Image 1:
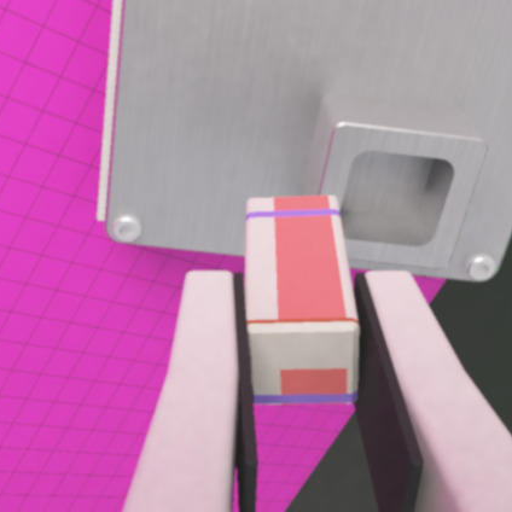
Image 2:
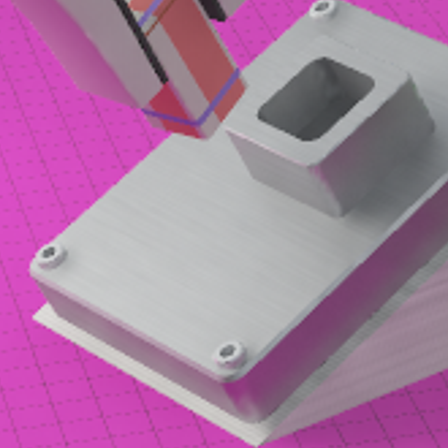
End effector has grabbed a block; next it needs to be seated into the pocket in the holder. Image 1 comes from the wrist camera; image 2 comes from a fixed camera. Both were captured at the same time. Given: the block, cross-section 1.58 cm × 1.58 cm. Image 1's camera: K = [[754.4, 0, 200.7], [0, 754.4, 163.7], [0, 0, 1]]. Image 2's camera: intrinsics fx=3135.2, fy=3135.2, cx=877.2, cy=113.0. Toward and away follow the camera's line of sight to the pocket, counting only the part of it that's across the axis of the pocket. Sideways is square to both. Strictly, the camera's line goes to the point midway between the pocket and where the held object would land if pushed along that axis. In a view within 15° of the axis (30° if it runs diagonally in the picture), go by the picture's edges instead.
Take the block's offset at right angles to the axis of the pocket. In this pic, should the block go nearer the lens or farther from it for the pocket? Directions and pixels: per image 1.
Farther

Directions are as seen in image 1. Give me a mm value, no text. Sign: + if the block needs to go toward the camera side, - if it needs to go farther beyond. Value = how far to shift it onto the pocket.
-11

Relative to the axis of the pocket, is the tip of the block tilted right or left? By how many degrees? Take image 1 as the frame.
right, 4°

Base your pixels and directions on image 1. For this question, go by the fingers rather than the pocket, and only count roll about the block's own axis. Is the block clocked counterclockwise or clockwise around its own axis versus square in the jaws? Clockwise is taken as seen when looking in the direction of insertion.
counterclockwise

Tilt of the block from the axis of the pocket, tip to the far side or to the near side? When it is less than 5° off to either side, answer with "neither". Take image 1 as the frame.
neither

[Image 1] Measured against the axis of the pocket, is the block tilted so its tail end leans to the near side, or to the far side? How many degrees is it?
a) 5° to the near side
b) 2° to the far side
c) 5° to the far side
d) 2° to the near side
b

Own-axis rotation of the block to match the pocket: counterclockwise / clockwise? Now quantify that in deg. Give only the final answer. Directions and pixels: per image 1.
clockwise, 12°

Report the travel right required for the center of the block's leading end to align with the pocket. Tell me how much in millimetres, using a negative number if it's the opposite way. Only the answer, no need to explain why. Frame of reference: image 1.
20

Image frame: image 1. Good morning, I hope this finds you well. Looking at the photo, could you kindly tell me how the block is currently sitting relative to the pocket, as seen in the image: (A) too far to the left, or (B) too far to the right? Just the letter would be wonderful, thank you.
A
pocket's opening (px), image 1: (394, 200)
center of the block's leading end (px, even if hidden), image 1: (292, 231)
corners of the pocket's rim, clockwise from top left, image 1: (355, 148), (458, 160), (430, 248), (333, 237)
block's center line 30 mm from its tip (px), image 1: (300, 351)
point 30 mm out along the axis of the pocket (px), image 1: (434, 290)
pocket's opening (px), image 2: (315, 98)
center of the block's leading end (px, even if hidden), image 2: (201, 108)
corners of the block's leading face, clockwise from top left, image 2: (194, 76), (246, 89), (209, 139), (156, 126)
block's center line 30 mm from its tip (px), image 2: (141, 8)
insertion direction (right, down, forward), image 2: [0.26, 0.71, 0.66]
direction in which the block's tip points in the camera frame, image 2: [0.24, 0.65, 0.72]
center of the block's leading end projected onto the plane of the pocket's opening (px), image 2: (235, 168)
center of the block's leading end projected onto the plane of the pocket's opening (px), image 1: (283, 183)

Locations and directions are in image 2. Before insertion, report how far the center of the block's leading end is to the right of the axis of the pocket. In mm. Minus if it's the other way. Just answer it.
-21

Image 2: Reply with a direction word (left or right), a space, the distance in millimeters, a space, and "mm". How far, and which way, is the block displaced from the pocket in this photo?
left 21 mm
